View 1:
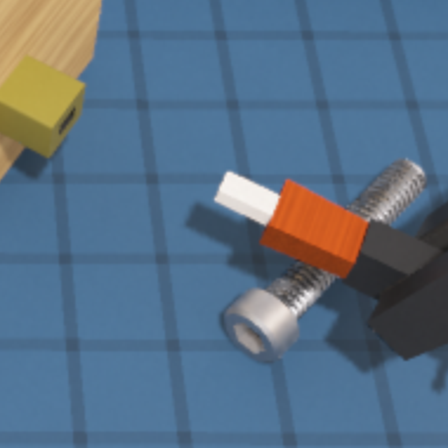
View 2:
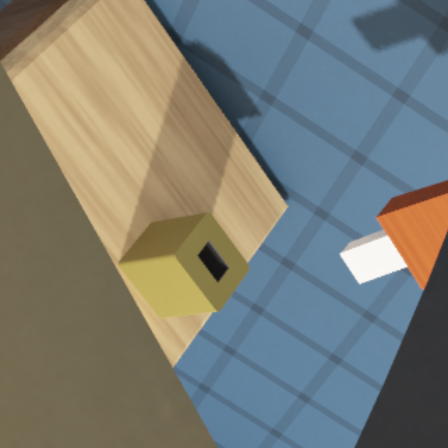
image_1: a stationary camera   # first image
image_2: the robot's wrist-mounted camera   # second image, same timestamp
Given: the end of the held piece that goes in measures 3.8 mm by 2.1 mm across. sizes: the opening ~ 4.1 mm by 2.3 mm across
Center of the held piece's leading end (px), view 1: (221, 185)
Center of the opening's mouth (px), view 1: (67, 121)
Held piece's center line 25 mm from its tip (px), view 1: (405, 273)
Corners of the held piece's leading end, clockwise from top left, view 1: (227, 171), (219, 190), (214, 200), (222, 181)
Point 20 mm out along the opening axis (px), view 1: (200, 190)
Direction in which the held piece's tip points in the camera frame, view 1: [-0.89, -0.42, 0.20]
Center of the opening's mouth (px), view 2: (213, 261)
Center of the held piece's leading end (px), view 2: (353, 263)
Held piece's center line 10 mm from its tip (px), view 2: (428, 235)
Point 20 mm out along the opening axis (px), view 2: (347, 241)
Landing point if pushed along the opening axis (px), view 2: (198, 284)
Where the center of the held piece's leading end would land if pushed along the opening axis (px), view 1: (68, 107)

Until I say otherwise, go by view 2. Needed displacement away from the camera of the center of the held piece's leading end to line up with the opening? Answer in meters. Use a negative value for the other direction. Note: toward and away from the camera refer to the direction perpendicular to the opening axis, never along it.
0.0025

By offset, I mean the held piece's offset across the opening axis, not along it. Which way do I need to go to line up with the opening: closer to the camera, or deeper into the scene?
Deeper into the scene.

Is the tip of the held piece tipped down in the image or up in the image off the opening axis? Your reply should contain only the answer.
Down

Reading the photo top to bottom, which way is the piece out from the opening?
Toward the bottom

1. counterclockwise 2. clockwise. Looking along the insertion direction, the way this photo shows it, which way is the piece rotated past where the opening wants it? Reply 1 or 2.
2

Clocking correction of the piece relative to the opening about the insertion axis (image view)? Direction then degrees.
CCW 10 deg

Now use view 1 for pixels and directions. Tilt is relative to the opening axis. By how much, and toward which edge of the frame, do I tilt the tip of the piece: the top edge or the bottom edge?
2° toward the top edge

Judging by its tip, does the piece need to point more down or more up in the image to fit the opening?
up
